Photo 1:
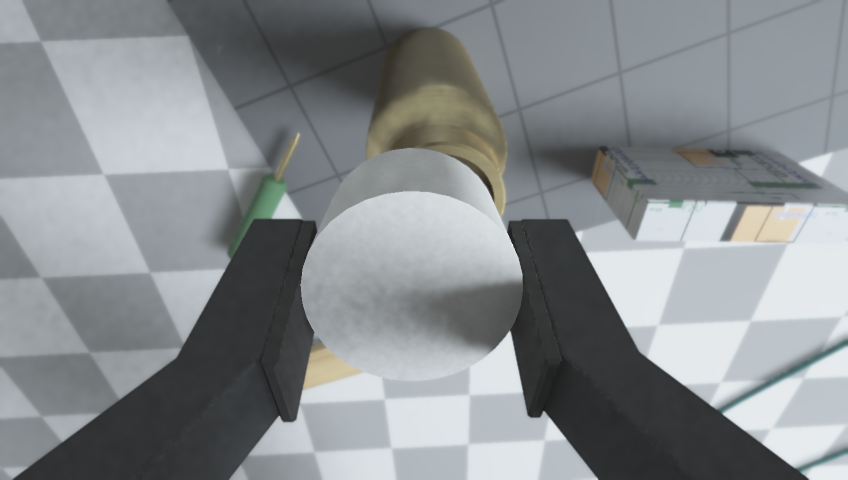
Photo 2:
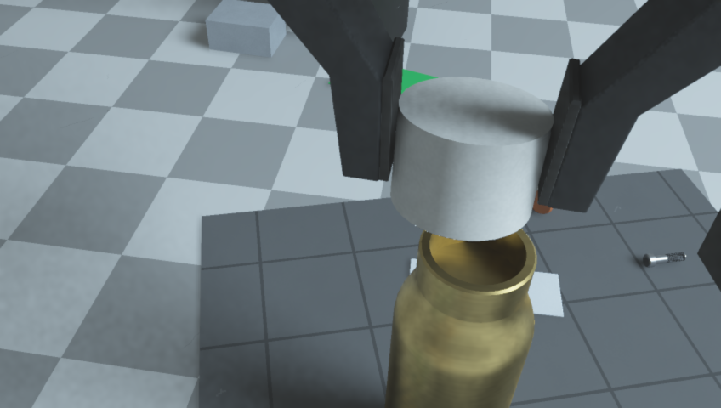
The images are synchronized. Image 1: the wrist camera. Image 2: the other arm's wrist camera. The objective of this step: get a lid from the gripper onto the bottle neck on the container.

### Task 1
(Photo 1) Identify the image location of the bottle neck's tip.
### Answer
(441, 204)
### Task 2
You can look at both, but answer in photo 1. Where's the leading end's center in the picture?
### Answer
(413, 231)
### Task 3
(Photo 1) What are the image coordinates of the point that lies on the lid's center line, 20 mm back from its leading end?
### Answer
(413, 288)
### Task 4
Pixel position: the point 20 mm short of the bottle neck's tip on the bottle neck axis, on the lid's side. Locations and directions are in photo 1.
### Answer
(447, 260)
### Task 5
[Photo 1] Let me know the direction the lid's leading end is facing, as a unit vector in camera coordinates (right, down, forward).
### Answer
[-0.04, -0.43, 0.90]
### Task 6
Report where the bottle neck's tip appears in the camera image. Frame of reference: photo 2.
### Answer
(477, 247)
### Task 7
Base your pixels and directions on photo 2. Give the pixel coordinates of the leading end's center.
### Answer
(460, 198)
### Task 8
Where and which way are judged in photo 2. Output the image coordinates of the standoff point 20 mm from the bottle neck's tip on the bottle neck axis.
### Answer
(491, 182)
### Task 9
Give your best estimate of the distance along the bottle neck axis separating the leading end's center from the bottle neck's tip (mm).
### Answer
12.8 mm
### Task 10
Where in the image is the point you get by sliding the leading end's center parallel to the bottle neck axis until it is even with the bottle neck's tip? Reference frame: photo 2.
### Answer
(453, 239)
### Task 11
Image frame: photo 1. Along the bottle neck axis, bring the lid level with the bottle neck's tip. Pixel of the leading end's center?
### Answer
(413, 197)
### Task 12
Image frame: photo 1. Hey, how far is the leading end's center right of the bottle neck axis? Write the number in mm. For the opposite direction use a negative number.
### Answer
-5.8
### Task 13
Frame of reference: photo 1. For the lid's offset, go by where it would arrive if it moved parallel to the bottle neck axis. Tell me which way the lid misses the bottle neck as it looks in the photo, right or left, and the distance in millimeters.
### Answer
Left, 5.8 millimeters
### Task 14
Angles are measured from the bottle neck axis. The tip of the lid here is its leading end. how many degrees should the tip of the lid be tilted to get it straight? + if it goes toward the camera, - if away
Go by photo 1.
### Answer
+8.1°
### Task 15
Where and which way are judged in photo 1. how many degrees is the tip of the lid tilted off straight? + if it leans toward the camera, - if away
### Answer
-8.1°
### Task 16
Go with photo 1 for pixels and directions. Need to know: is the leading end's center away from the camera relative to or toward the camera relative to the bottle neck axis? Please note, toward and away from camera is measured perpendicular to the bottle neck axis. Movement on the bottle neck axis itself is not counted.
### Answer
Toward
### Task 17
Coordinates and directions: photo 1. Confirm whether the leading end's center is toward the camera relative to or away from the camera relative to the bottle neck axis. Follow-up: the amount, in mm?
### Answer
Toward, 1.9 mm
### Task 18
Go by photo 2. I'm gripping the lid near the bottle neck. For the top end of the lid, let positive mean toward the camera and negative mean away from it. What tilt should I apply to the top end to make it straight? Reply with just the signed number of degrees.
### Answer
8.1
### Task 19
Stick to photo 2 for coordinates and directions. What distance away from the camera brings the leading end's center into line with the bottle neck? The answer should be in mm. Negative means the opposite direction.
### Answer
-1.2
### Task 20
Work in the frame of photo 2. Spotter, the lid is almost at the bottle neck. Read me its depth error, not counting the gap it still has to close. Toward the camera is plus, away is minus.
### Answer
-1.2 mm
